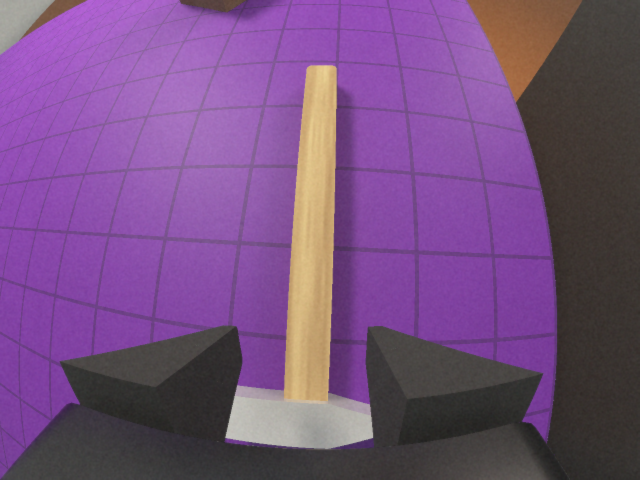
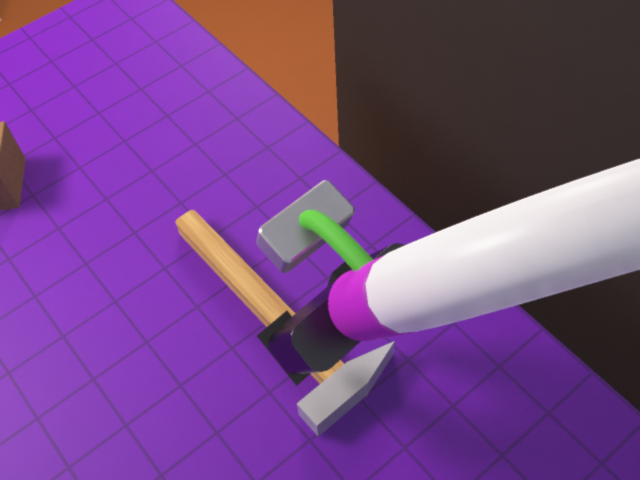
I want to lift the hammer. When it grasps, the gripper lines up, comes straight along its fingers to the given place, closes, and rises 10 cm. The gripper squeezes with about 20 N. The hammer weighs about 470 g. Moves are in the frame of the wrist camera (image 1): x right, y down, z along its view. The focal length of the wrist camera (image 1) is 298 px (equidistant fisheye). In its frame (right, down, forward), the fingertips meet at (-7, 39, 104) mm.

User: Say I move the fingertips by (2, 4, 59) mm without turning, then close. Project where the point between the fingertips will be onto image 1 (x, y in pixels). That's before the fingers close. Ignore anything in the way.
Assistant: (311, 315)

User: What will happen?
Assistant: It's held firmly, and lifts cleanly.
